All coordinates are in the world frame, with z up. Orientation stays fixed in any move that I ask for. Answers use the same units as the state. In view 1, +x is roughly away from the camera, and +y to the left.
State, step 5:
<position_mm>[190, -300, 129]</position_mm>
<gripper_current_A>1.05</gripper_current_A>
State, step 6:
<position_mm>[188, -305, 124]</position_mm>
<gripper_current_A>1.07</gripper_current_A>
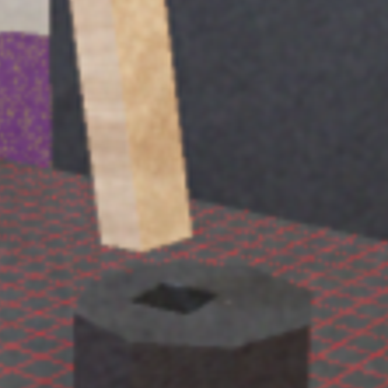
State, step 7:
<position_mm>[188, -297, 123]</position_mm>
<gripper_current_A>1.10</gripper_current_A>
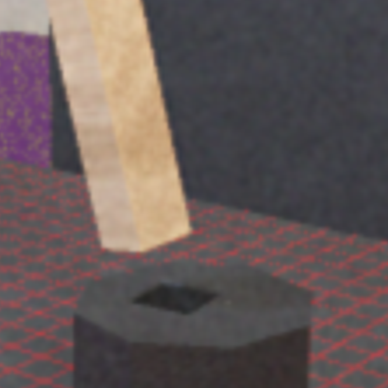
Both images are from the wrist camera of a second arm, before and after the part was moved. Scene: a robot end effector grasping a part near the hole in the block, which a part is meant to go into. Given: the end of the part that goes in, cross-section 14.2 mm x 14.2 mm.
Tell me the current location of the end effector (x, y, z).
[188, -297, 123]
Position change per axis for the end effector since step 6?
[0, 8, -1]
